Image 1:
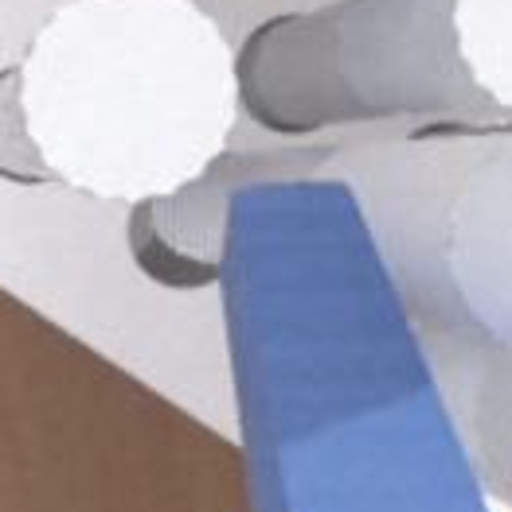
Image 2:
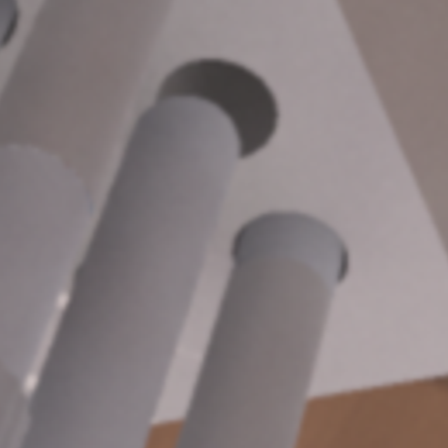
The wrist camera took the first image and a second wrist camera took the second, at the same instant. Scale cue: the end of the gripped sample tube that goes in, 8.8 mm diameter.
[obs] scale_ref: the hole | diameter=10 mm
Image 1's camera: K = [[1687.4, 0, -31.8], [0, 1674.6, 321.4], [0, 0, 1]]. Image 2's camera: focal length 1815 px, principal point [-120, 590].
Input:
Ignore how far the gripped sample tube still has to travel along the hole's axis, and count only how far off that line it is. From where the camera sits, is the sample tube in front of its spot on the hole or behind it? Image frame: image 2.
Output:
behind
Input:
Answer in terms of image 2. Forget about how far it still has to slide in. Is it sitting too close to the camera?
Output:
No
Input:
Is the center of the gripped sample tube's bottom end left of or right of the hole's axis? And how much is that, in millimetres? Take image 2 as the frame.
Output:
Left, 1 mm
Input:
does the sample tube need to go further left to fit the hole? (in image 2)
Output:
no
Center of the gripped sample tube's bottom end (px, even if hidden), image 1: [201, 205]
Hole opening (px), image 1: [186, 230]
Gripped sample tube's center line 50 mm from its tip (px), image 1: [380, 224]
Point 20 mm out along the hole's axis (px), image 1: [236, 240]
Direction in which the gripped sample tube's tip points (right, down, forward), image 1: [-0.05, -0.09, 0.99]
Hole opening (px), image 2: [216, 111]
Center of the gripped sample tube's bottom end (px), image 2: [188, 136]
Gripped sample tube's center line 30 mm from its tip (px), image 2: [95, 399]
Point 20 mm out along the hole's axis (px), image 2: [158, 277]
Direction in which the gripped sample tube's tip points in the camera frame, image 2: [0.32, -0.77, 0.56]
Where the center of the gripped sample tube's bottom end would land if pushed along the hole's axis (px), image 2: [193, 122]
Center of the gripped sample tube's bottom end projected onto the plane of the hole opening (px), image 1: [196, 205]
